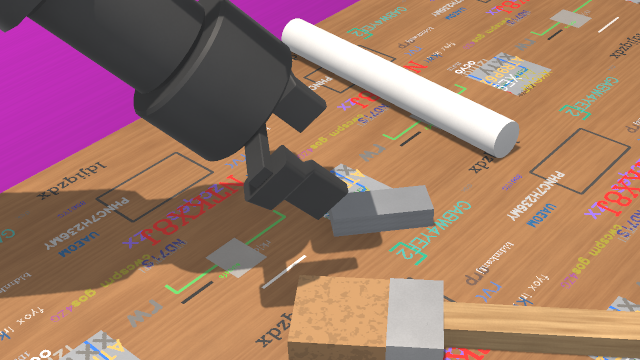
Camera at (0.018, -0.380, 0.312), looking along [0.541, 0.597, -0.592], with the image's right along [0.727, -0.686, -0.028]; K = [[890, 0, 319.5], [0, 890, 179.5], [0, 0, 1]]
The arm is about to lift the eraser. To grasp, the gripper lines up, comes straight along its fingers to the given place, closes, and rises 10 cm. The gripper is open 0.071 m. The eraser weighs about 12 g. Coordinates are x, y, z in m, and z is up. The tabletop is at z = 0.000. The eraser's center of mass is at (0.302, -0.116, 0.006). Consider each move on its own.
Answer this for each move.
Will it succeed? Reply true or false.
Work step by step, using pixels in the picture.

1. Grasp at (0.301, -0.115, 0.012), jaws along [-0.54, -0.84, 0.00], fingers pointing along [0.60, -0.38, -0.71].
Open fingertips: (363, 165) and (395, 242)
Their height above the table: 0.012 m
Way in: clear.
The fingers overlap it by 0.011 m from their tips.
Width at the pads: 0.022 m
Once gripped, the pads press on it head-on.
Weight: about 12 g
Center of mass: (380, 210)
The pads can hold that.
Answer: true

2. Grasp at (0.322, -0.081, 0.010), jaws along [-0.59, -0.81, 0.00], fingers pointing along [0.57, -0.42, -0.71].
Open fingertips: (351, 130) and (371, 200)
Their height above the table: 0.010 m
Way in: a finger hits the eraser at (340, 202).
Answer: false

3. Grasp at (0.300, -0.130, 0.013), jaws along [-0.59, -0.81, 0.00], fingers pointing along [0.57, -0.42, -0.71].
Open fingertips: (385, 175) and (411, 256)
Their height above the table: 0.013 m
Way in: clear.
The fingers overlap it by 0.011 m from their tips.
Width at the pads: 0.021 m
Once gripped, the pads press on it head-on.
Weight: about 12 g
Center of mass: (380, 210)
The pads can hold that.
Answer: true

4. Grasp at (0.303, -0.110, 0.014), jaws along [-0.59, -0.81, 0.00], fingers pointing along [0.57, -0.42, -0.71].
Open fingertips: (363, 157) and (386, 234)
Their height above the table: 0.014 m
Way in: clear.
The fingers overlap it by 0.009 m from their tips.
Width at the pads: 0.021 m
Once gripped, the pads press on it head-on.
Weight: about 12 g
Center of mass: (380, 210)
The pads can hold that.
Answer: true

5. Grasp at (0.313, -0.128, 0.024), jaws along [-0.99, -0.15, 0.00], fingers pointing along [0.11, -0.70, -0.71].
Open fingertips: (373, 218) and (445, 154)
Their height above the table: 0.024 m
Way in: clear.
Between the pads: nothing. They close 0.005 m to the side of it.
Answer: false

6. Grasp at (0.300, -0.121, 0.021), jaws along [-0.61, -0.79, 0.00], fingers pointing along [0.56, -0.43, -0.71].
Open fingertips: (376, 157) and (397, 236)
Their height above the table: 0.021 m
Way in: clear.
Between the pads: nothing. They close 0.001 m to the side of it.
Answer: false
